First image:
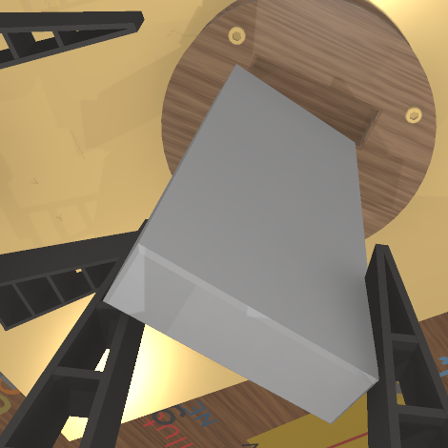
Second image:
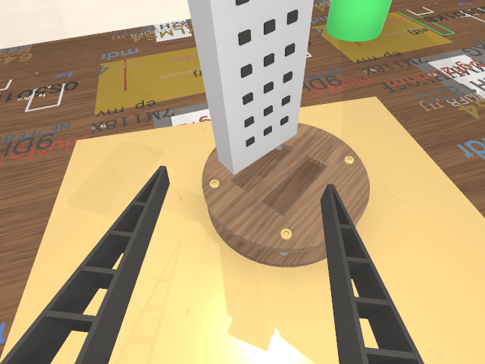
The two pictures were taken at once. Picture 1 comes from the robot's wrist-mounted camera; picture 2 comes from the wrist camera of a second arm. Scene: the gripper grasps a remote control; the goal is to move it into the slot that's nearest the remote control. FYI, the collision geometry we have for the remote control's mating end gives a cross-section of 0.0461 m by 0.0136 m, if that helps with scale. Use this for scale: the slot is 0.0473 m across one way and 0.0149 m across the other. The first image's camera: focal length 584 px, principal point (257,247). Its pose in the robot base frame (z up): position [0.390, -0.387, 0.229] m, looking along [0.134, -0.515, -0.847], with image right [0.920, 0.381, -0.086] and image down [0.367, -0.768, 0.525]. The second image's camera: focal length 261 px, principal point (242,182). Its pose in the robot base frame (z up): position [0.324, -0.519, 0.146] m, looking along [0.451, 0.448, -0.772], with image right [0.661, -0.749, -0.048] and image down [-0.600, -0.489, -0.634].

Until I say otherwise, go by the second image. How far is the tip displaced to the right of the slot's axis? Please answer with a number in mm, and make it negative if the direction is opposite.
-3
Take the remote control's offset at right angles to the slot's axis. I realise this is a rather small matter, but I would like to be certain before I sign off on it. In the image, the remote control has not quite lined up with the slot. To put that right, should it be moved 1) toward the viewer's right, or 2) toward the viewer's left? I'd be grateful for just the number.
1
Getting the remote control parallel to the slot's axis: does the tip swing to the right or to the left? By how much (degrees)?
Left, 1°
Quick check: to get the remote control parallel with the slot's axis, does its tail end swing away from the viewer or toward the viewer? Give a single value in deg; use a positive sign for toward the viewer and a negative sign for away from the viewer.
-1
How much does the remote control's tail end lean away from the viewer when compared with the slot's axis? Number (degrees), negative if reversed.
-1
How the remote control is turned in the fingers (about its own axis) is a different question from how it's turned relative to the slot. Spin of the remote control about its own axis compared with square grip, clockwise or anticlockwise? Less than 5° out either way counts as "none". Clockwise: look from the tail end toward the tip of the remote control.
Clockwise
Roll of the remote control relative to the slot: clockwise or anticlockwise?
Clockwise
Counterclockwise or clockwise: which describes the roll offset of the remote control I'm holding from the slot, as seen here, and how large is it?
Clockwise, 10°.
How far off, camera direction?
7 mm too close to the camera.
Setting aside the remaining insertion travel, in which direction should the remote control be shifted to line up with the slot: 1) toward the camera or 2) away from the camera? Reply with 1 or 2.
2
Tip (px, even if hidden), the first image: (285,120)
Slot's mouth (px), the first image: (310,103)
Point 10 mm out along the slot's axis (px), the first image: (309,113)
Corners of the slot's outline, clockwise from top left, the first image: (256,57), (379,111), (359,147), (241,95)
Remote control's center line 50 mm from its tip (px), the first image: (273,184)
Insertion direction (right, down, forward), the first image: [0.09, -0.53, 0.85]
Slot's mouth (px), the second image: (263,162)
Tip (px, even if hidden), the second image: (258,148)
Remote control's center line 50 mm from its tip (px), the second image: (257,61)
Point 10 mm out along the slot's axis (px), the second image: (263,151)
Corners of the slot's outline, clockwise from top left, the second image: (229,179), (276,138), (294,147), (248,191)
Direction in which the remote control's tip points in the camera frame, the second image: [0.06, 0.62, 0.78]
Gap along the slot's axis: 20 mm
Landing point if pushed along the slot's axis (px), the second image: (258,171)
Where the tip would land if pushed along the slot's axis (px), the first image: (288,101)
